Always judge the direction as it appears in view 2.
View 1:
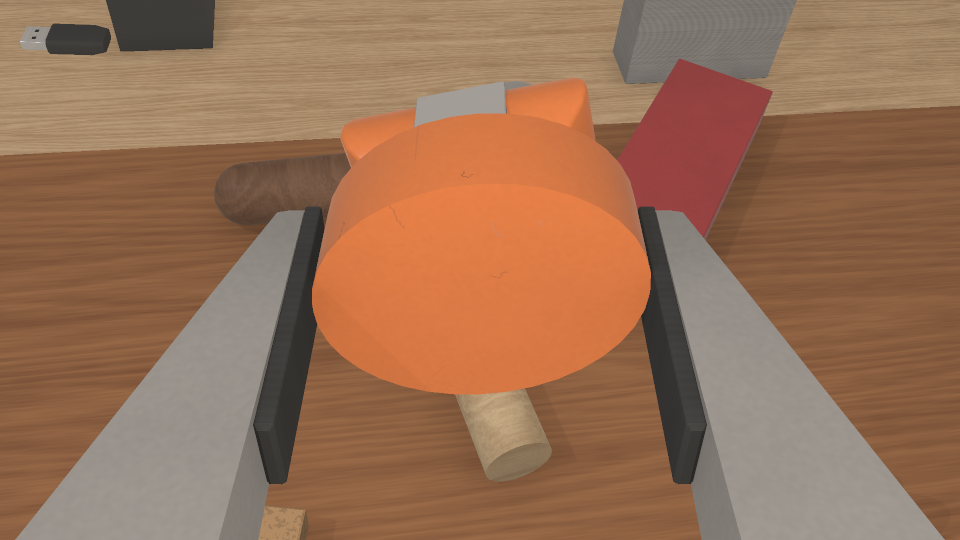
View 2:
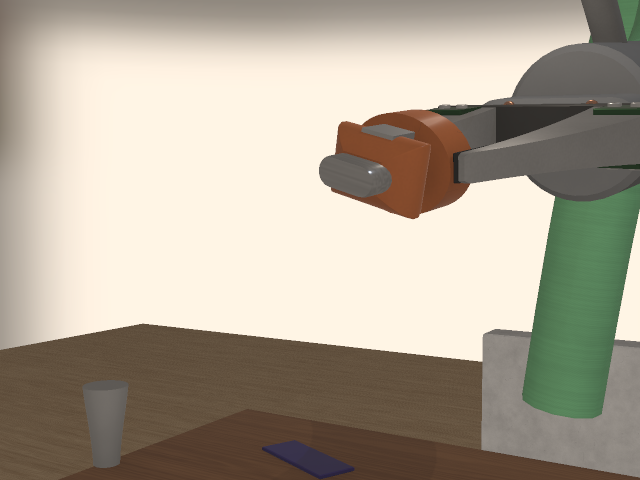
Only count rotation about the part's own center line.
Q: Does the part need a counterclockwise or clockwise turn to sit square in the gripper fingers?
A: counterclockwise
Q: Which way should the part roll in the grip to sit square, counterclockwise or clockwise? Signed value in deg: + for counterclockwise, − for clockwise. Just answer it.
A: 12
